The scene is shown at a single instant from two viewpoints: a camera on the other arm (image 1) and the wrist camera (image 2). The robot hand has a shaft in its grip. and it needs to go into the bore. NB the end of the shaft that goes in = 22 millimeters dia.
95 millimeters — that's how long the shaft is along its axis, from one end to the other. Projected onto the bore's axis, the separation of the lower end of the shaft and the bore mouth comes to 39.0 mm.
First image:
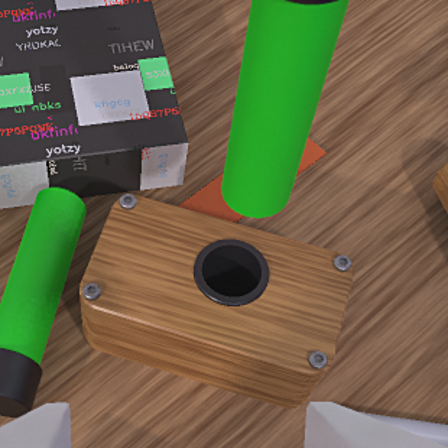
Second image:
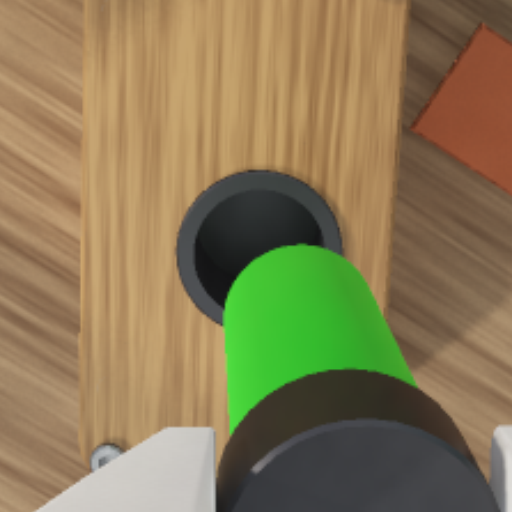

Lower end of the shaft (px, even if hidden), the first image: (254, 193)
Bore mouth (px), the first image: (231, 270)
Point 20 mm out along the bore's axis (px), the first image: (240, 239)
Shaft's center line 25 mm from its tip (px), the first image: (267, 137)
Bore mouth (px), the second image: (259, 254)
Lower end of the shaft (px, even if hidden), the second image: (299, 316)
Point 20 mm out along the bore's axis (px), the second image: (261, 283)
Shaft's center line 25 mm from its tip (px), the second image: (310, 359)
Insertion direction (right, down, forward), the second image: [0.00, -0.31, 0.95]
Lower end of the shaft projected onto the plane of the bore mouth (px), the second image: (289, 256)
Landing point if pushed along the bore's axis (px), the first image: (235, 259)

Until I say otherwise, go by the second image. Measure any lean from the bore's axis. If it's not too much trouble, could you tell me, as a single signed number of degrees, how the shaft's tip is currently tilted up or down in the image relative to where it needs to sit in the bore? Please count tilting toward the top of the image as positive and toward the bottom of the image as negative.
-2°

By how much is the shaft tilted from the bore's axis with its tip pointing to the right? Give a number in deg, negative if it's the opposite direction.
-1

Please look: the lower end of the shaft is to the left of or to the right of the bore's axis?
Right

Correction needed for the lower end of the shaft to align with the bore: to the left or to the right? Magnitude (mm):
5.1 mm left
